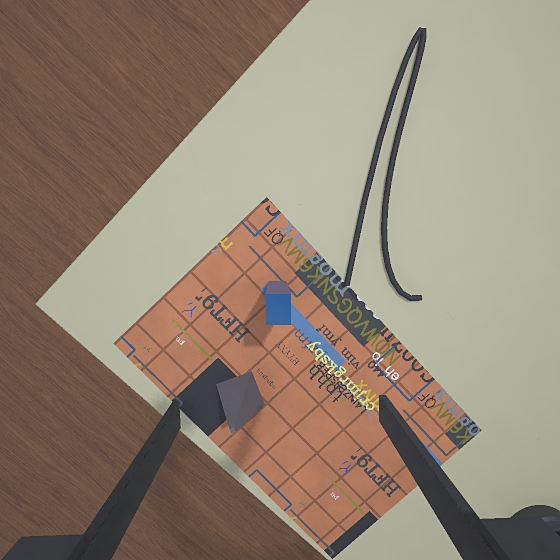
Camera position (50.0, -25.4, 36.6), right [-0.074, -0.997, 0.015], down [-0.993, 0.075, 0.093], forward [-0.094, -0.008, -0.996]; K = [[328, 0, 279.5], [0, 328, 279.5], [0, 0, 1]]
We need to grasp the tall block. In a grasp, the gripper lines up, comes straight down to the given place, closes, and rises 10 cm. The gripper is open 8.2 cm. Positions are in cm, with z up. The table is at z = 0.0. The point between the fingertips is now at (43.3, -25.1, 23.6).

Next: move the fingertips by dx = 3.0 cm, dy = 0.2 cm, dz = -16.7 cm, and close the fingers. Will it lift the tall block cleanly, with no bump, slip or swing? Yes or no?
Yes
